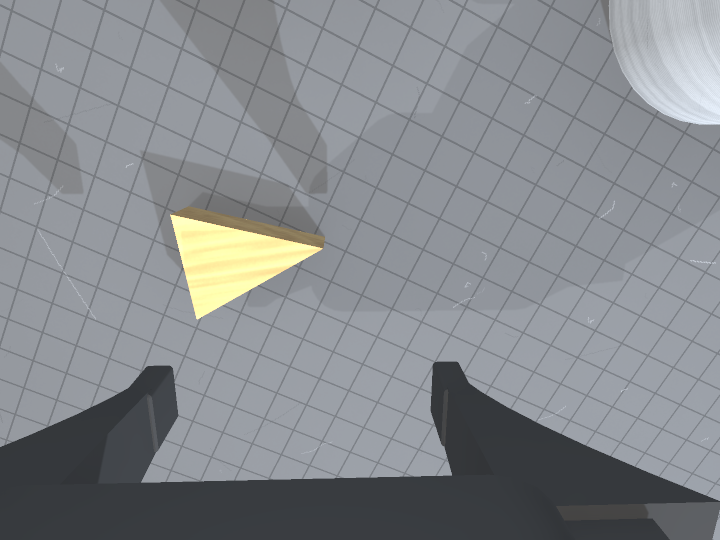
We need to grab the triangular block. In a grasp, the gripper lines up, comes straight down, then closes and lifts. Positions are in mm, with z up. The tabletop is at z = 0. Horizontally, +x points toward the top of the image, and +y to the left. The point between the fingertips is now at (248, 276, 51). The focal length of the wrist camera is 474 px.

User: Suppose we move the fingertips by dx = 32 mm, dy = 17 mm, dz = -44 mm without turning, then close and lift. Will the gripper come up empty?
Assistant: No.
